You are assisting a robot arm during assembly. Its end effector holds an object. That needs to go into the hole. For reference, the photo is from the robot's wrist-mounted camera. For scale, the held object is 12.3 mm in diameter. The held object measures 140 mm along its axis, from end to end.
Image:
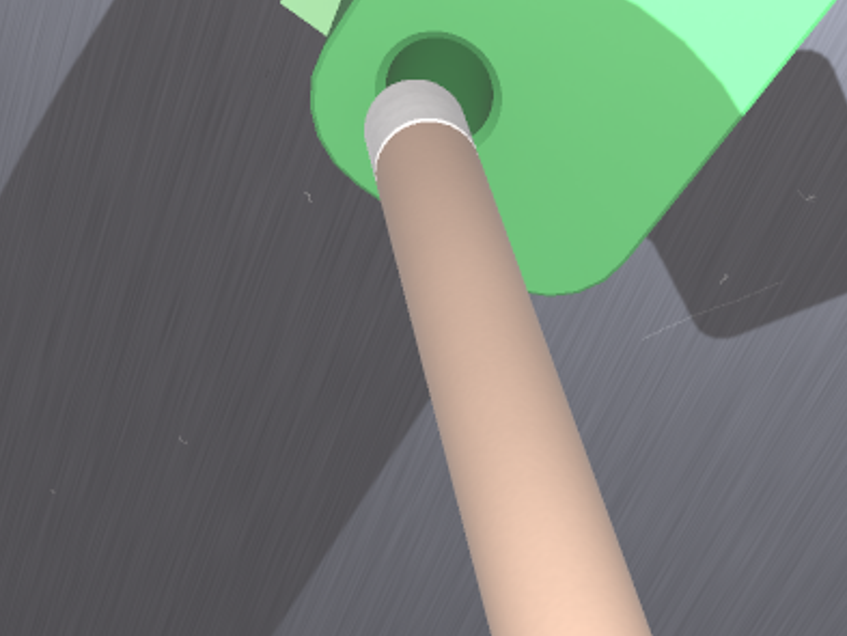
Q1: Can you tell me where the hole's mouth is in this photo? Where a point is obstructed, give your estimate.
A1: (438, 95)
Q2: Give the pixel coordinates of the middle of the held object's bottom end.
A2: (414, 127)
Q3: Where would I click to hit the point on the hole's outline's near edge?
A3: (452, 43)
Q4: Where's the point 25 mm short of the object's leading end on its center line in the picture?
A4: (441, 214)
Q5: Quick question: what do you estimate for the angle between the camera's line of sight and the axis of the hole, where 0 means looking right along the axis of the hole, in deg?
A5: 22
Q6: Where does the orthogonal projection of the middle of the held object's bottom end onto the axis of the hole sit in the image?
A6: (436, 105)
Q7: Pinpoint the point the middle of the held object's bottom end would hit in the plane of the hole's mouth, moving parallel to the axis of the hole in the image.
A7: (417, 117)
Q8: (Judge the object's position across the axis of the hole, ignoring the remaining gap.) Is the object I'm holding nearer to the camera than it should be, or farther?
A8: It's farther than it should be.
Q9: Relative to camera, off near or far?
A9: Far
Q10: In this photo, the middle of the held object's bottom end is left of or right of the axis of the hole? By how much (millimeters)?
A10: 1.8 mm left
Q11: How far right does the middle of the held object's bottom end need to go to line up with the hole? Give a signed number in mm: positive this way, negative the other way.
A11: 1.8
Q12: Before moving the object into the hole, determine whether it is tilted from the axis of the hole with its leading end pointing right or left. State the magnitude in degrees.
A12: 12° left
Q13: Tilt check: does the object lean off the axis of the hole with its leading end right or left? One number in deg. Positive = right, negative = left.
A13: -12
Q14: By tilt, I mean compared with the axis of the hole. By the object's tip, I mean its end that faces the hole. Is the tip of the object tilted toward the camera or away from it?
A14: away
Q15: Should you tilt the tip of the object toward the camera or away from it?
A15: toward
